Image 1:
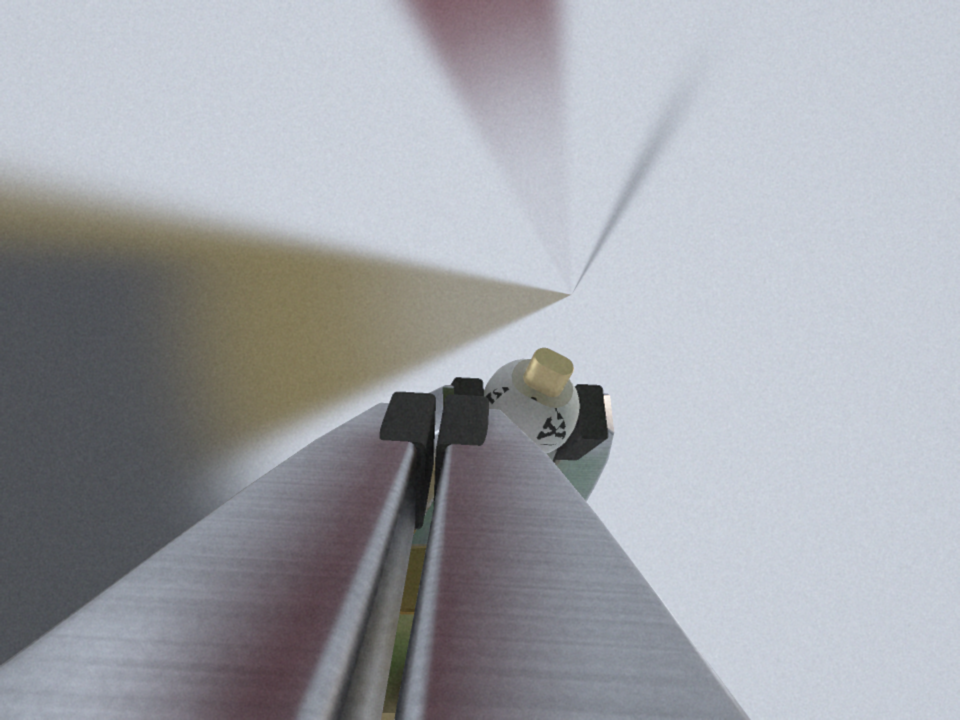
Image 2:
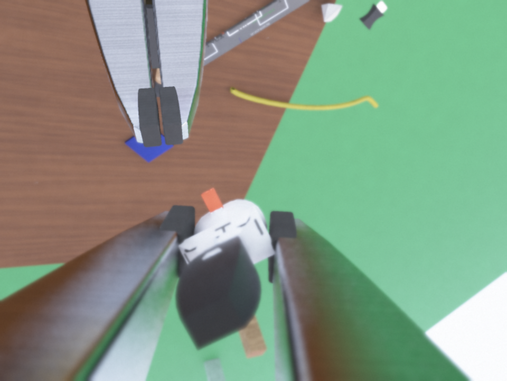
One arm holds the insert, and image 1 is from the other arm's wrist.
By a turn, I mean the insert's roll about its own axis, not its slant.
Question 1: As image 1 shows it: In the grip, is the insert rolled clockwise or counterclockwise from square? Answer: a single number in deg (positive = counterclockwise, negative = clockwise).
-30

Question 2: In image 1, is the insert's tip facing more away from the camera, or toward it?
Toward

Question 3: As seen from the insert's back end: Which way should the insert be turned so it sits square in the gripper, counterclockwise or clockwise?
Clockwise

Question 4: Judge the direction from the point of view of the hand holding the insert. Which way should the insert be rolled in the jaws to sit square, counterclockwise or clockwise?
Clockwise

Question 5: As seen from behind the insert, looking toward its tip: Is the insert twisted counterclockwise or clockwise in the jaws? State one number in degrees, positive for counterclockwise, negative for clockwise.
30
